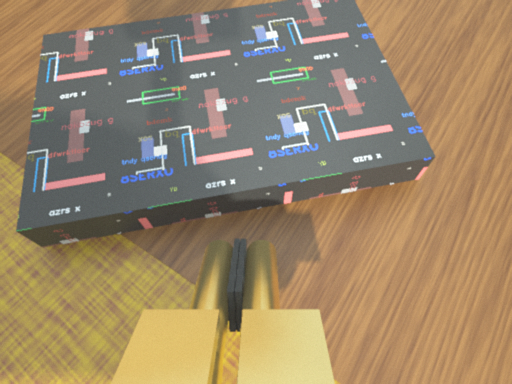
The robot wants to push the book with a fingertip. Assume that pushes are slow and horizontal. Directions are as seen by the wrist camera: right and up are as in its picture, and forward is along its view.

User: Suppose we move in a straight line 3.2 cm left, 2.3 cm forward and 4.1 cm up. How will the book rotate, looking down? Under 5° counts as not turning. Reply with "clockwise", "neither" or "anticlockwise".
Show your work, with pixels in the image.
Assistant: The push goes from (241, 256) to (178, 164).
In the image, it goes mostly up.
The center of mass is at (217, 101).
The push's line passes left of the center of mass.
Pushing up, left of the center of mass, turns it clockwise.
Answer: clockwise
